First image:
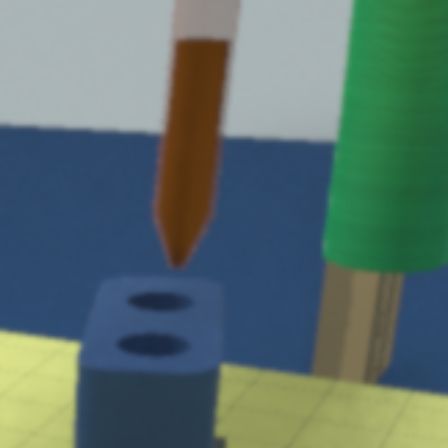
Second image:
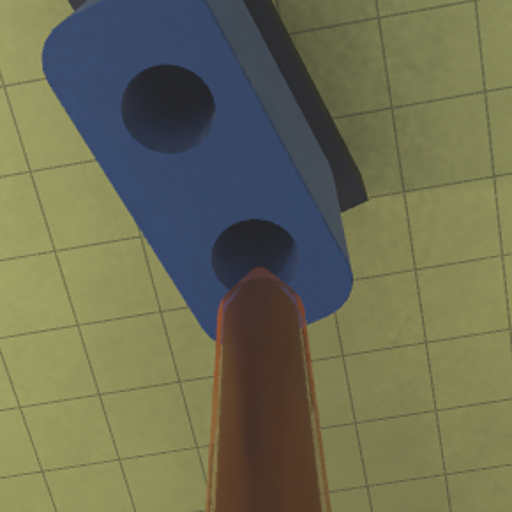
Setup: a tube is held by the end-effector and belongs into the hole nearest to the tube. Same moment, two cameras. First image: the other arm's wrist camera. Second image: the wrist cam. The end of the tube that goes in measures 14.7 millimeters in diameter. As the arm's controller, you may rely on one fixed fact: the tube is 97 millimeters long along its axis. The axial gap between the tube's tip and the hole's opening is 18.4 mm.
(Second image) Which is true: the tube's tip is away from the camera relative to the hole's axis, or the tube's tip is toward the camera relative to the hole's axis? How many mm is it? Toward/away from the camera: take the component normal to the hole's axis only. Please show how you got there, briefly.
The second image: tip at (259, 275), hole at (255, 258)
The first image: tip at (177, 267), hole at (153, 344)
Let g be the gap along the axis, d the offset away from the second image's camera, and s the offset to the right in the second image
s ≈ 1.0 mm
In the second image it looks 3.0 mm out along the axis: 0.51 g + 0.86 d - 0.01 s = 3.0
In the first image it looks 19.3 mm out along the axis: 0.95 g - 0.28 d - 0.17 s = 19.3
Solving: g = 18.3 mm, d = -7.4 mm
So: toward, 7.4 mm

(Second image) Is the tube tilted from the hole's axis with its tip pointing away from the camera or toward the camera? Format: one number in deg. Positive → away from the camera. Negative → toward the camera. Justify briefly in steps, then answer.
Tip at (259, 275)
50 mm back along its center line: (267, 491)
If it were straight, that would be at (254, 498)
The difference has a component of 7.5 px toward the camera
At about 6.53 px/mm, that's 7.5 / 6.53 = 1.1 mm
Its rear end leans asin(1.1 / 50) = 1° that way, so its tip points away from the camera
So: 1

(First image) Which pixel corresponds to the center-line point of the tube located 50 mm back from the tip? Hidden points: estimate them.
(201, 56)

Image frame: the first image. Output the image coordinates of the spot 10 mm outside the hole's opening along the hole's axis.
(155, 306)

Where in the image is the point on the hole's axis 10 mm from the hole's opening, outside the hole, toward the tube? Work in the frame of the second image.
(254, 285)

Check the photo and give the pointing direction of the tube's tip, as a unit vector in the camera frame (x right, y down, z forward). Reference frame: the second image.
[-0.03, -0.28, 0.96]

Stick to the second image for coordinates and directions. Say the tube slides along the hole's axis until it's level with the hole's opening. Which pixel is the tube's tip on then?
(260, 228)

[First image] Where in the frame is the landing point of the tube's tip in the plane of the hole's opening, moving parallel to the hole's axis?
(171, 338)
